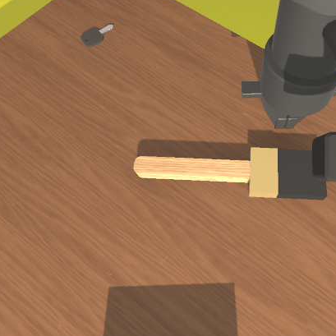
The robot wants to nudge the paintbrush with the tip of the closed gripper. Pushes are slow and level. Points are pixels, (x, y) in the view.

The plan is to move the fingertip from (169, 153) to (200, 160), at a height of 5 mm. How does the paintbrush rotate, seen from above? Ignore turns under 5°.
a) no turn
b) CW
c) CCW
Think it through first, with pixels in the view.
In the view, it goes mostly right.
The center of mass is at (248, 171).
The push's line passes through the center of mass.
Pushing right, through the center of mass, slides it with almost no turn.
Answer: a
